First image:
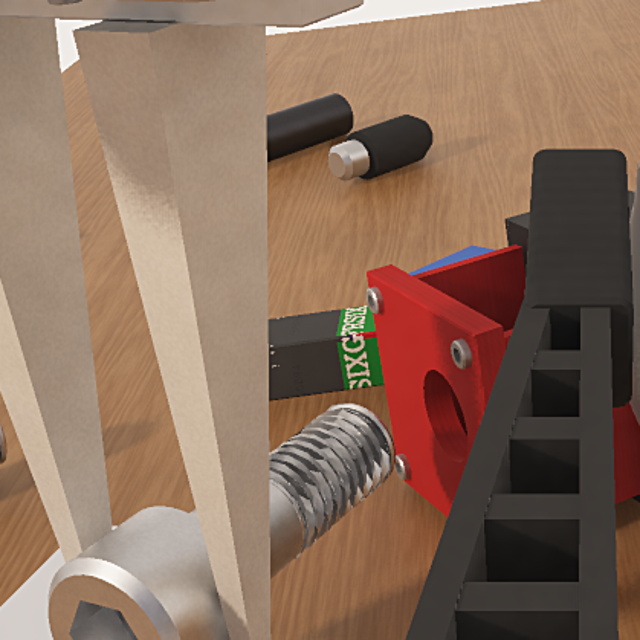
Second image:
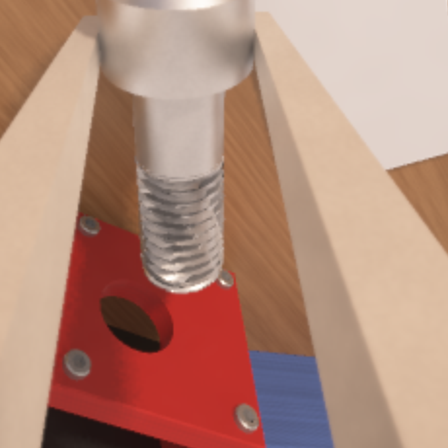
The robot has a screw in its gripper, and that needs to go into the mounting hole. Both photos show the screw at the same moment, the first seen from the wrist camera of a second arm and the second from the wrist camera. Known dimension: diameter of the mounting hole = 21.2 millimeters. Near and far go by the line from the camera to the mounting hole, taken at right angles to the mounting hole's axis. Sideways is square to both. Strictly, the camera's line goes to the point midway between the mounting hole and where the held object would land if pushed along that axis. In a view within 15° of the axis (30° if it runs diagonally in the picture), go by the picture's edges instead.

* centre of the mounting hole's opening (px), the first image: (445, 415)
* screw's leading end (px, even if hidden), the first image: (359, 443)
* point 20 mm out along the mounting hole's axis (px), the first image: (361, 445)
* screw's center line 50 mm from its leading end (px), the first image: (205, 566)
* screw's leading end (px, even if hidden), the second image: (182, 263)
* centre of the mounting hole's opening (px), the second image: (137, 314)
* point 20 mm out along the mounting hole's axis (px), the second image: (177, 261)
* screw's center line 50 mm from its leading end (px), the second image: (178, 83)
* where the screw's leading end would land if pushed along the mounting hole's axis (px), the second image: (141, 316)
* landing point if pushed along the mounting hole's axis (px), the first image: (442, 413)
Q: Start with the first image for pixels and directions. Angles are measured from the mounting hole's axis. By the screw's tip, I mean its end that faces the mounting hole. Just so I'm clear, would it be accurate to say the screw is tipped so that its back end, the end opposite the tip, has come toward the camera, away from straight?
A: Yes
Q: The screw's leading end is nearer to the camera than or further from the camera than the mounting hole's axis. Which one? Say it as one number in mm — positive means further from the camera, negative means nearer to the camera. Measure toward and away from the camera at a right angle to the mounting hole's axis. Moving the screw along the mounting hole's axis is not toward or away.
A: 1.2
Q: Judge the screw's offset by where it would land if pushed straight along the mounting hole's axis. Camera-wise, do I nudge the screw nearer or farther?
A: nearer
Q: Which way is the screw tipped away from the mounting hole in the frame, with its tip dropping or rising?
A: rising
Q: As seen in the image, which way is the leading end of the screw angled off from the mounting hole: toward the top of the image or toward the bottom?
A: top
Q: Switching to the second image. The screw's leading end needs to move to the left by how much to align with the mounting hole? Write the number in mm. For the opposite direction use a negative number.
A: 1.2
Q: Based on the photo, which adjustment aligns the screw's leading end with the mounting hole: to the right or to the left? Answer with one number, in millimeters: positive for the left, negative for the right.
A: 1.2
